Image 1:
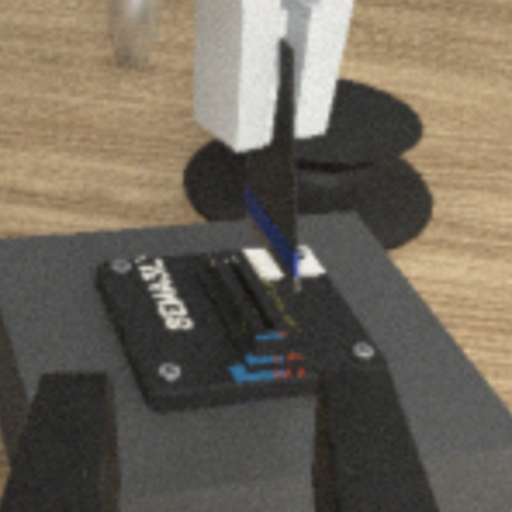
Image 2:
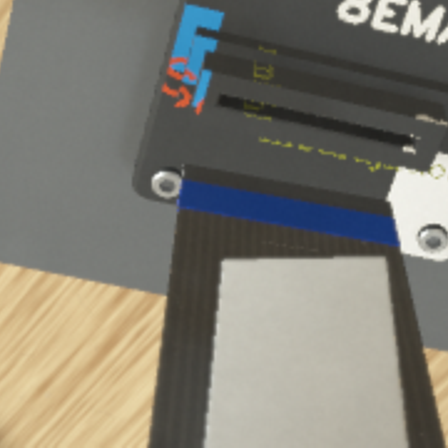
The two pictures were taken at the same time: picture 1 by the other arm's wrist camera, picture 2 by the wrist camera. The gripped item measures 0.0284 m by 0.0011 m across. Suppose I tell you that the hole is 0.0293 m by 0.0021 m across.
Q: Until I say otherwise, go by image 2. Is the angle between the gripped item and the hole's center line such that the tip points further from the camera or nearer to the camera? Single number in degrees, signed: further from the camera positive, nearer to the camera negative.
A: +9

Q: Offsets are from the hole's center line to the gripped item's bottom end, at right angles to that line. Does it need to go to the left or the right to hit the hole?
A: right

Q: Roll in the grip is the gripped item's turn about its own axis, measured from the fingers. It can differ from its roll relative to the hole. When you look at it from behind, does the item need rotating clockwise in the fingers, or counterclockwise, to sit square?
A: counterclockwise

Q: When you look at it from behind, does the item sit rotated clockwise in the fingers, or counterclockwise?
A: clockwise

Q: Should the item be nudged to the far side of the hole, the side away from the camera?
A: No

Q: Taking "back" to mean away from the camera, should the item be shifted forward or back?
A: forward

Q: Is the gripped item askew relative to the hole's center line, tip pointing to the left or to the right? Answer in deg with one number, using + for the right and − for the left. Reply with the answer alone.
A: -2

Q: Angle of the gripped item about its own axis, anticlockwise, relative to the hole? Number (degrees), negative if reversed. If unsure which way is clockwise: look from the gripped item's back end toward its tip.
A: +2

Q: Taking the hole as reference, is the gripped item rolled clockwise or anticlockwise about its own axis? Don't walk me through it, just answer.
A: anticlockwise

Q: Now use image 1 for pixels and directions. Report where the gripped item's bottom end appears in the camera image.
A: (272, 257)

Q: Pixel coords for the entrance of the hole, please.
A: (249, 292)

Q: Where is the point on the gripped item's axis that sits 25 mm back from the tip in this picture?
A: (269, 156)

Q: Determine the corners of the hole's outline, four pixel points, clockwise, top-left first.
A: (225, 258), (234, 258), (275, 327), (266, 328)

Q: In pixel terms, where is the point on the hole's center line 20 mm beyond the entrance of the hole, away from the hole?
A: (260, 214)

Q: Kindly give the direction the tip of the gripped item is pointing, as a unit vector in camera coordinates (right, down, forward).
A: [0.08, 0.77, 0.63]

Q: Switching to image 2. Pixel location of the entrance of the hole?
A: (318, 123)

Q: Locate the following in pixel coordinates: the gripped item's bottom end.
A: (287, 186)

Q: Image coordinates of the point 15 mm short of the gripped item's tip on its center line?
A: (291, 253)

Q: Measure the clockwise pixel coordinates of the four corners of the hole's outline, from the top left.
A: (220, 94), (418, 139), (413, 150), (217, 106)

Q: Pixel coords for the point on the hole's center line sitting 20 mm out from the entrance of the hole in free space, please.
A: (321, 222)

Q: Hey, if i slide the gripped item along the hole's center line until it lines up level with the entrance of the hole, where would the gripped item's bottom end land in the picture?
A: (288, 132)

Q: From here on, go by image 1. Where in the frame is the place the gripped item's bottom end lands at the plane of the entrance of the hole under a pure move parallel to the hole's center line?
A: (266, 300)
